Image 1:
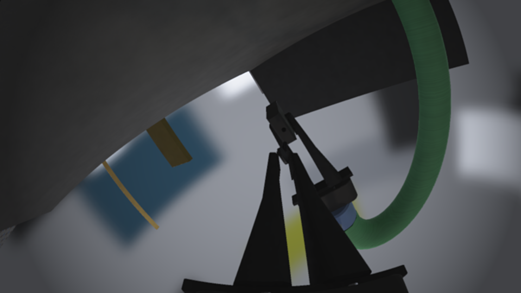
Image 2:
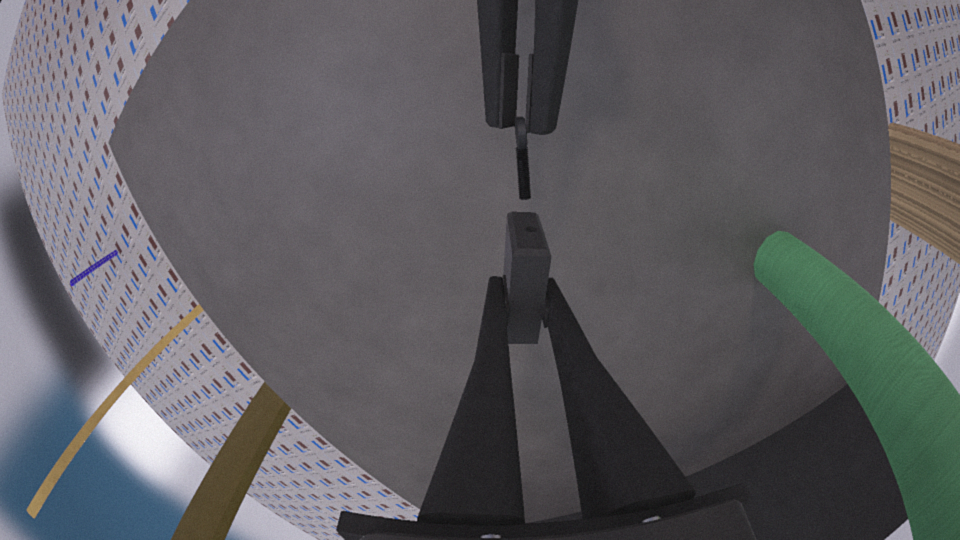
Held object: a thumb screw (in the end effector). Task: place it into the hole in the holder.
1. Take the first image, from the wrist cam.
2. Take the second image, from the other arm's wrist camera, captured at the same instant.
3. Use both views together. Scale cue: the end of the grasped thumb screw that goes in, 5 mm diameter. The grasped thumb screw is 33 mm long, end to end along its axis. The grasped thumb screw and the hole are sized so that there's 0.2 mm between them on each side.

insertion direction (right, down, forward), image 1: [0.00, -0.47, 0.88]
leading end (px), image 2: [524, 198]
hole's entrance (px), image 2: [531, 229]

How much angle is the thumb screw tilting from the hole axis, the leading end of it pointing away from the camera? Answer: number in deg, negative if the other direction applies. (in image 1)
3

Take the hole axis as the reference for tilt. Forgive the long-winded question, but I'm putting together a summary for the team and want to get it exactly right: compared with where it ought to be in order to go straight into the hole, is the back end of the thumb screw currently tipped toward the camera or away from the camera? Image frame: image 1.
Toward
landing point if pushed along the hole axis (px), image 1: [283, 136]

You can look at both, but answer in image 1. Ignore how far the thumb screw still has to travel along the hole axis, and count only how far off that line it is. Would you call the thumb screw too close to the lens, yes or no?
No

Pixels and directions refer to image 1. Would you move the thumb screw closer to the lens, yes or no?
Yes
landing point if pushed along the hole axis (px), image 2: [521, 236]
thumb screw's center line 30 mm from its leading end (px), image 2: [519, 123]
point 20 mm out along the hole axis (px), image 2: [535, 186]
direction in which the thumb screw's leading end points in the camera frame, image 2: [0.09, 0.87, 0.48]
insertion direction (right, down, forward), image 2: [-0.03, 0.83, 0.56]
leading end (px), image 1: [284, 143]
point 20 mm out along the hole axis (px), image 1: [285, 137]
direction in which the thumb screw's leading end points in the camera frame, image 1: [0.15, -0.46, 0.88]
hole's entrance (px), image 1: [283, 129]
